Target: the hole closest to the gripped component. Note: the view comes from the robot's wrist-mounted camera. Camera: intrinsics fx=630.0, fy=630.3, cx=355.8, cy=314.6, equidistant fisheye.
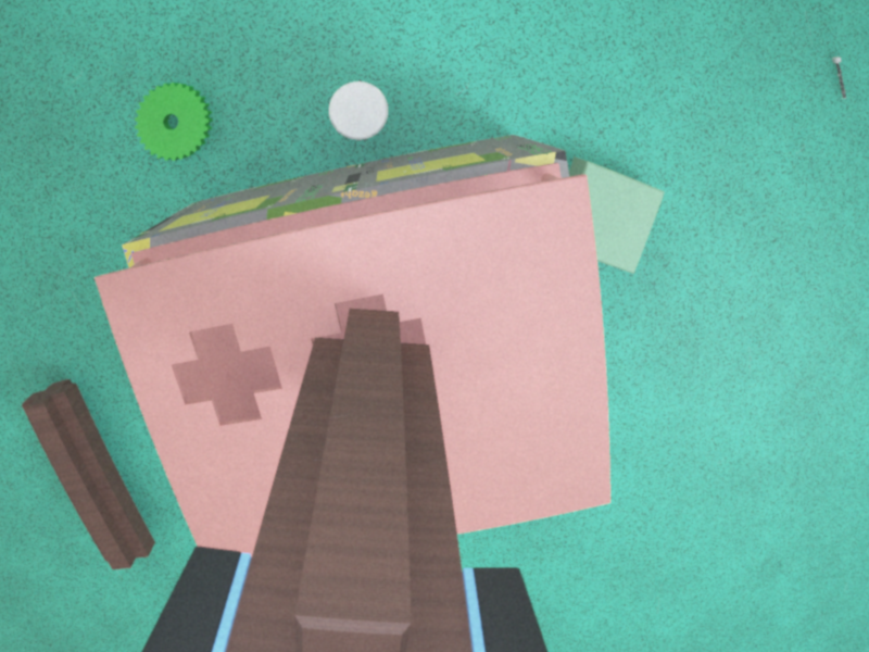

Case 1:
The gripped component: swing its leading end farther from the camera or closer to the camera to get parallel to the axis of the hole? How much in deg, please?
0.0°
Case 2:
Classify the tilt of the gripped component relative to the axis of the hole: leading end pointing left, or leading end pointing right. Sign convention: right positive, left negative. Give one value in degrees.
0.0
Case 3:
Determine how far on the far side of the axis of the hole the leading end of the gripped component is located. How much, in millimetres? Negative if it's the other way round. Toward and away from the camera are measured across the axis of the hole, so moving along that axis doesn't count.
1.2
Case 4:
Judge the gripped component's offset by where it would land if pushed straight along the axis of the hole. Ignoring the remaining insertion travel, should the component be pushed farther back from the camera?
No.
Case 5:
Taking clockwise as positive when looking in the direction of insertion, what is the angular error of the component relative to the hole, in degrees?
15.3°
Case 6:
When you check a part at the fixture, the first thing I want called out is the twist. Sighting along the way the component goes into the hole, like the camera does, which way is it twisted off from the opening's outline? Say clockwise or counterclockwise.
clockwise
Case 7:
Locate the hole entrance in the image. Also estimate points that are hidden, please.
(370, 350)
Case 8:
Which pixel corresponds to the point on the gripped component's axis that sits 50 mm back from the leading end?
(365, 437)
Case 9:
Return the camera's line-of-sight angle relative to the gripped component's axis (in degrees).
23.9°
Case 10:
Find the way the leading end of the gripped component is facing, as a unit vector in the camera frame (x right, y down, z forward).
[0.05, -0.34, 0.94]
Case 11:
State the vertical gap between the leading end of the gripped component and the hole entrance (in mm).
6.7 mm
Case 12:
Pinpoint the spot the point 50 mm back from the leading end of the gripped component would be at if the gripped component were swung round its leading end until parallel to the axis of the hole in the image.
(365, 437)
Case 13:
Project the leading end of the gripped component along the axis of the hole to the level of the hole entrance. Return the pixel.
(371, 353)
